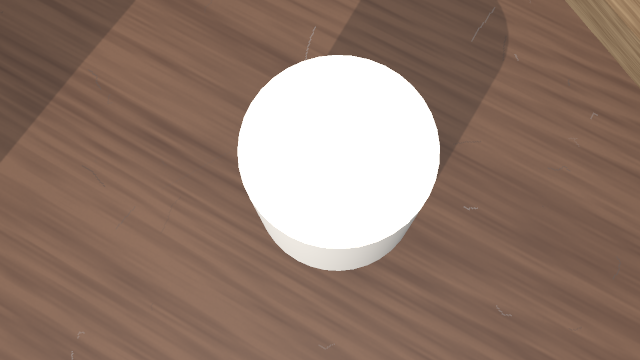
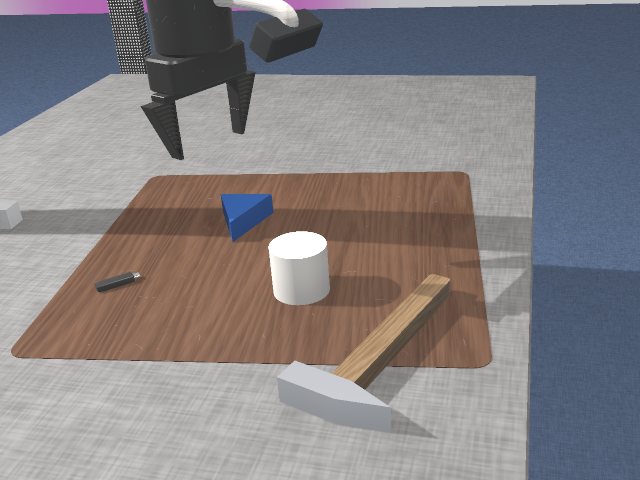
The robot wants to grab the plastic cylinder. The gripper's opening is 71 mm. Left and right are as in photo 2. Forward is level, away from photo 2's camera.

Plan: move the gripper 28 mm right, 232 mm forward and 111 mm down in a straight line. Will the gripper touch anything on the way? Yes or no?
No
